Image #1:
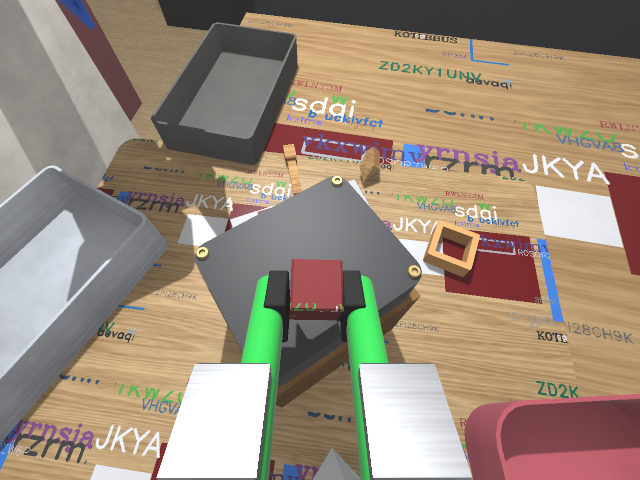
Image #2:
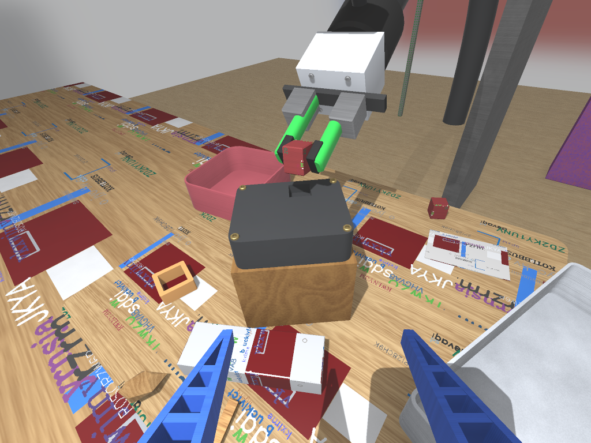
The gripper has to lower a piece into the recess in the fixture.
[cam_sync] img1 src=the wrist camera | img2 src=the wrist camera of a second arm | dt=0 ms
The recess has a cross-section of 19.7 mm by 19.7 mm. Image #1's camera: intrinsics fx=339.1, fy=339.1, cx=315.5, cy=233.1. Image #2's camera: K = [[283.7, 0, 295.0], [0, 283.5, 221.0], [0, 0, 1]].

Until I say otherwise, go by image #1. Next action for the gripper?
Tilt the piece's top 4° left and 7° away from the camera, pivoting on its bottom. Twist it 33° counterclockwise, as seen from its top. Shift the piece 1 mm right. Then guide it straight in.
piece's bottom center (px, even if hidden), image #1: (312, 297)
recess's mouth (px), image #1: (315, 311)
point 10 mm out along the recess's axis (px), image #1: (315, 305)
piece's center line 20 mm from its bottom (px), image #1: (316, 286)
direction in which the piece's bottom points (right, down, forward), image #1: [-0.08, 0.38, 0.92]
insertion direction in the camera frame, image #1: [0.00, 0.48, 0.88]
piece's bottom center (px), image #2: (299, 170)
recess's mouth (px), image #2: (299, 190)
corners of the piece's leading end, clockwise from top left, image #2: (285, 173), (296, 166), (313, 168), (303, 176)
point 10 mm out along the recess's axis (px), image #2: (299, 180)
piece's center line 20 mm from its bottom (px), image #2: (298, 147)
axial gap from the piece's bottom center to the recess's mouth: 20 mm
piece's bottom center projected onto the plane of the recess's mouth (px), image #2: (300, 190)
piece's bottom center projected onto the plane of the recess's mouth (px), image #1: (312, 310)

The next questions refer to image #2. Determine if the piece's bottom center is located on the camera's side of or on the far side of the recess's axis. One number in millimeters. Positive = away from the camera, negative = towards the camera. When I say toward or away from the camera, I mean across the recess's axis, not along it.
-1
